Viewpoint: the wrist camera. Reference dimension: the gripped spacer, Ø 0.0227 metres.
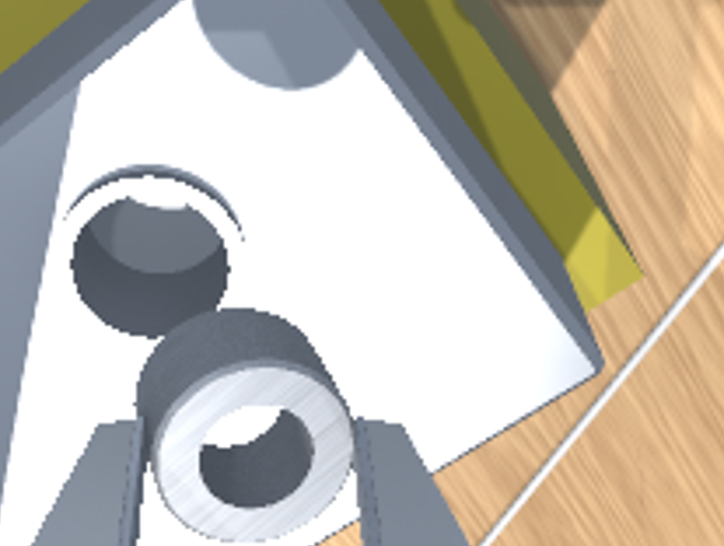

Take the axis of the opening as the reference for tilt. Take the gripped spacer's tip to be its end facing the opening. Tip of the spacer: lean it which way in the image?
Right
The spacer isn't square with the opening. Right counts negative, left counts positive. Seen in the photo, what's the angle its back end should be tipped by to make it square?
11°
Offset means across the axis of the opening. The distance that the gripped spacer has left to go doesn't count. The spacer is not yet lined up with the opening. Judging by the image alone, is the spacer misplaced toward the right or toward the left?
Toward the right
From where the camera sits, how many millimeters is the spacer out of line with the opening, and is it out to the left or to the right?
11.7 mm, to the right
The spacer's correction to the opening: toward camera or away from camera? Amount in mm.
Away from camera, 7.5 mm.
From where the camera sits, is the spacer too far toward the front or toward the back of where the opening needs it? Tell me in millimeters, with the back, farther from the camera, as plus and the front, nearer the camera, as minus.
-7.5 mm
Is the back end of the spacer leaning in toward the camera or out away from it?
toward
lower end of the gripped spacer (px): (230, 397)
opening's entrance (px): (150, 268)
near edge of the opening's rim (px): (155, 194)
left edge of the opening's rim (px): (70, 261)
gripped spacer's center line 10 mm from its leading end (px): (248, 437)
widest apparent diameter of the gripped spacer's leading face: 195 px
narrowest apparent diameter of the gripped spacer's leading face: 170 px
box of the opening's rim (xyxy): [70, 193, 230, 338]
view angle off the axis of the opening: 26°
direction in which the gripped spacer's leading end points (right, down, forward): [-0.20, -0.49, 0.85]
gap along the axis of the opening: 46.9 mm
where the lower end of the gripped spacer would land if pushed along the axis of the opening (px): (234, 228)
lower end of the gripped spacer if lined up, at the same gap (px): (127, 443)
